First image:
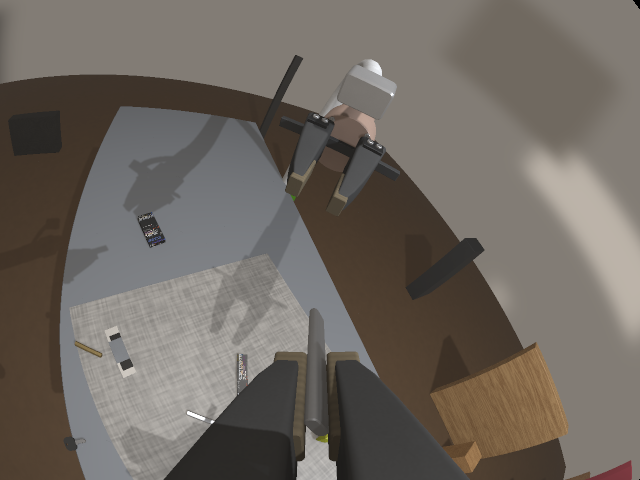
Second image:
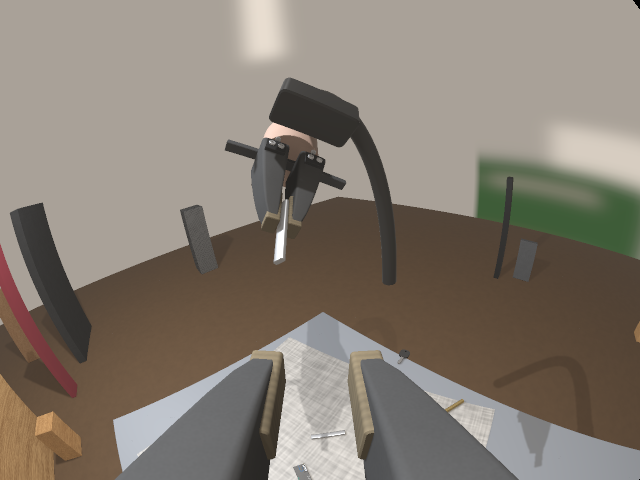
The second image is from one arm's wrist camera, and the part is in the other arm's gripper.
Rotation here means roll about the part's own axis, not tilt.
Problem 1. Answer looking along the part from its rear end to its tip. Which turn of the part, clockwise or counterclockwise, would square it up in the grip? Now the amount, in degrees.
26° clockwise

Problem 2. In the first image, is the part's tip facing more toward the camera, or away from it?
away

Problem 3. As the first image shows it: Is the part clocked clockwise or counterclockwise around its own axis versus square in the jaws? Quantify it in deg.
26° counterclockwise

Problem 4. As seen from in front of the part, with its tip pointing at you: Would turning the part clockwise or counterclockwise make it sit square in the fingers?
counterclockwise
